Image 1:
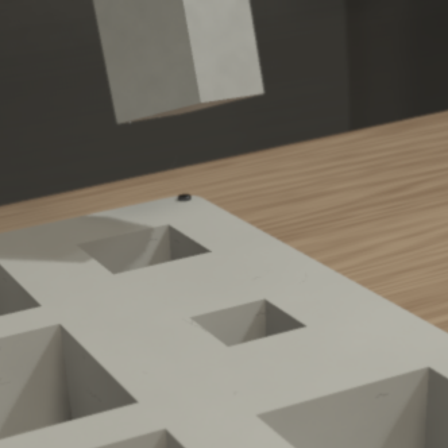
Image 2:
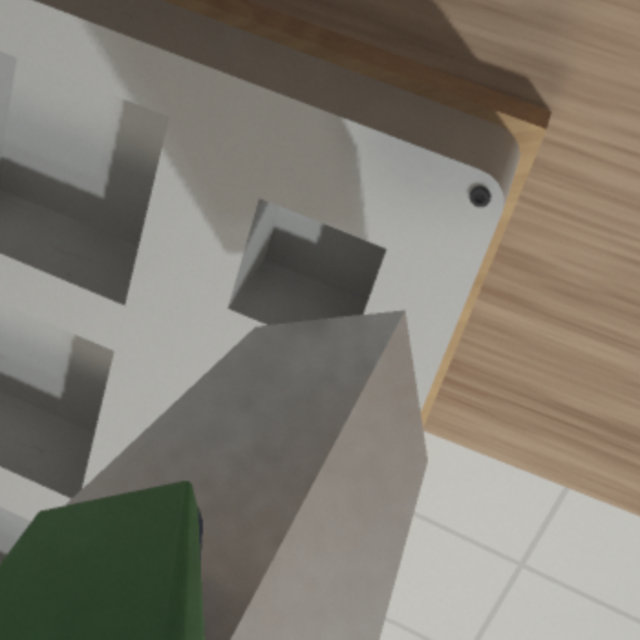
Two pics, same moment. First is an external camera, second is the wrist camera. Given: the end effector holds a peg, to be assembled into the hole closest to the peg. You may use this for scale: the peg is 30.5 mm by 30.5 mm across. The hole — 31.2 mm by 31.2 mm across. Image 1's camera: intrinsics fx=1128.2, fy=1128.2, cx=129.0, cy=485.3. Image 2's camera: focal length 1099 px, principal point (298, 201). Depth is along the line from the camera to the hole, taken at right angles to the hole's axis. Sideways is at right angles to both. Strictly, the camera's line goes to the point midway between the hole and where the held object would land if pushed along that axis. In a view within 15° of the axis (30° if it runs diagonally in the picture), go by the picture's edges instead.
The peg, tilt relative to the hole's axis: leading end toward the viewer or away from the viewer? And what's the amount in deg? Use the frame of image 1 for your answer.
15° toward

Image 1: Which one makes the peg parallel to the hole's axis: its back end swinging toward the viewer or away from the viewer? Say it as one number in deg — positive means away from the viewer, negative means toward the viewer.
-15

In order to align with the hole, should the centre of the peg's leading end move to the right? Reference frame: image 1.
no

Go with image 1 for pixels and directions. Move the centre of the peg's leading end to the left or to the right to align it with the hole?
left

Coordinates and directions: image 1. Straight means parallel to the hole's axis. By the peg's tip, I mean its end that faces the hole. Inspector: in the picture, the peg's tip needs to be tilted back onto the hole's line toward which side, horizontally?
Left

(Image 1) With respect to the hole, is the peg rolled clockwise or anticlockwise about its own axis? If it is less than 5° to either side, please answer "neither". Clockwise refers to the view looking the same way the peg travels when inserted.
anticlockwise

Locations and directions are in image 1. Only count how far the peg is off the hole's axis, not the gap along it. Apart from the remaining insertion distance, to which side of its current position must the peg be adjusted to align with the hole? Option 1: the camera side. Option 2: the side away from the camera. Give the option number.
1

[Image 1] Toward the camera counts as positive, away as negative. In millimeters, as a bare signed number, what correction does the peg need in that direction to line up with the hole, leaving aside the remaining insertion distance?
9
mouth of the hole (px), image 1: (142, 248)
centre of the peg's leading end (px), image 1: (190, 108)
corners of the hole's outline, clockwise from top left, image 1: (75, 244), (168, 224), (212, 251), (113, 274)
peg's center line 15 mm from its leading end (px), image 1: (180, 54)
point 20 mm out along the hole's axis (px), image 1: (136, 181)
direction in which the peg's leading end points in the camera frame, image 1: [0.20, 0.94, 0.26]
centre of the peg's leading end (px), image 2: (340, 393)
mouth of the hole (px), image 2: (304, 279)
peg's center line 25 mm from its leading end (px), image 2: (316, 434)
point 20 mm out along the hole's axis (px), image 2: (277, 321)
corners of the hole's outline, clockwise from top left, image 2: (259, 198), (387, 248), (347, 358), (227, 308)
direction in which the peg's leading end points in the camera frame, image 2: [0.21, -0.12, 0.97]
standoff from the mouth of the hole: 37 mm
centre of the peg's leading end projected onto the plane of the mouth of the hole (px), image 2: (382, 306)
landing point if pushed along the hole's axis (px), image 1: (197, 233)

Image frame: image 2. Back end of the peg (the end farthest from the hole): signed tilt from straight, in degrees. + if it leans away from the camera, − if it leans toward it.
-16°
